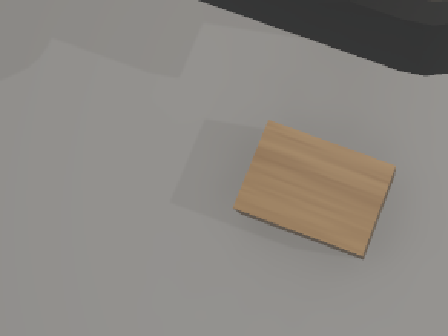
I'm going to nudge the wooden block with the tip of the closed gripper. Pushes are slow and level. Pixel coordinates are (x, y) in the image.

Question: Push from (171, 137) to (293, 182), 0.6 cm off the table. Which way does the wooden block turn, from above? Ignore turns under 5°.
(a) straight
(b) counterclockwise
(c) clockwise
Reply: a
